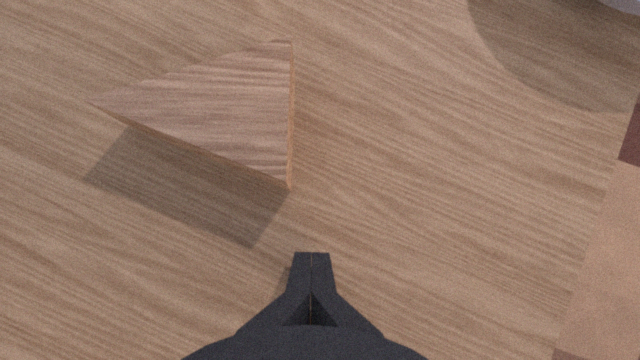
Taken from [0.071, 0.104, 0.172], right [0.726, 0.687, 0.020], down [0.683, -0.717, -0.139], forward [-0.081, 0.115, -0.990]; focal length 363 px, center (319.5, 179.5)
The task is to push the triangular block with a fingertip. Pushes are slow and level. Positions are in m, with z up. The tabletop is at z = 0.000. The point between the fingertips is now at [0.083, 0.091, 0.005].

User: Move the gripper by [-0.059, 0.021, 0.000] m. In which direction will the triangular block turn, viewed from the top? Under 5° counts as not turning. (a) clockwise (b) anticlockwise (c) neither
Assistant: b

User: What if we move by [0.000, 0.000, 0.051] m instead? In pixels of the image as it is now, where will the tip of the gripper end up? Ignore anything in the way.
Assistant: [311, 289]
